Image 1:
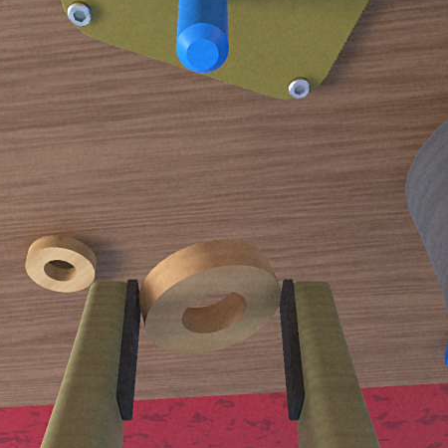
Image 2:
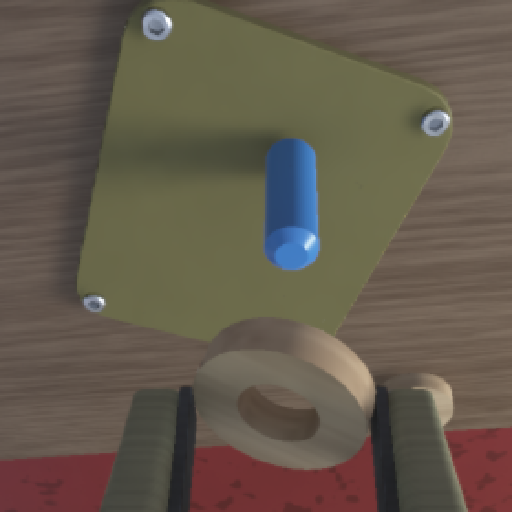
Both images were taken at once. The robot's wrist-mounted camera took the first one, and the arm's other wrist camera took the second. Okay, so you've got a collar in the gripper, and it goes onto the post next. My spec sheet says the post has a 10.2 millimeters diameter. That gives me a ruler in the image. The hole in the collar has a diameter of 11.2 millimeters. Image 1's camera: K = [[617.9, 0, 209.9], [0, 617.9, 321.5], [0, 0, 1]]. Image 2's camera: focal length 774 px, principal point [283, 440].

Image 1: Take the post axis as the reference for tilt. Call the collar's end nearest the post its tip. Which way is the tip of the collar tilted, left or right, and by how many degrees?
Left, 16 degrees
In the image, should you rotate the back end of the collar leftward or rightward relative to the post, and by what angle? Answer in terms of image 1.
Leftward, 16°
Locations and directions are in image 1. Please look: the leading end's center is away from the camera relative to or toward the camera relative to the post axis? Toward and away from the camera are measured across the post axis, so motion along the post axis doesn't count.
away
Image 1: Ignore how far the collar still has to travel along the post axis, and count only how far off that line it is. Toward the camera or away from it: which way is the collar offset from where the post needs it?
Away
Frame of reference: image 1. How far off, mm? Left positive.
-1 mm
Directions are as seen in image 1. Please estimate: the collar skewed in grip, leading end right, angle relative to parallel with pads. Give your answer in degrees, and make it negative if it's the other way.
-16
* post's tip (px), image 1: [202, 54]
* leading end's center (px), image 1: [205, 286]
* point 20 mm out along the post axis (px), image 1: [201, 118]
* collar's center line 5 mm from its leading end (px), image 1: [213, 309]
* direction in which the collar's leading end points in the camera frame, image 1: [-0.27, -0.79, 0.55]
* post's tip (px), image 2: [291, 256]
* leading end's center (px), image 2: [289, 381]
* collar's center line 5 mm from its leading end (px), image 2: [279, 409]
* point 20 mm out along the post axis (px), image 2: [292, 336]
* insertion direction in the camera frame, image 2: [0.00, -0.81, 0.58]
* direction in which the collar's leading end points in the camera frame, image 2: [0.27, -0.77, 0.57]
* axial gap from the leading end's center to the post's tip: 44 mm
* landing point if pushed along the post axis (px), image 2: [288, 178]
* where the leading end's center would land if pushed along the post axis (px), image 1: [206, 127]
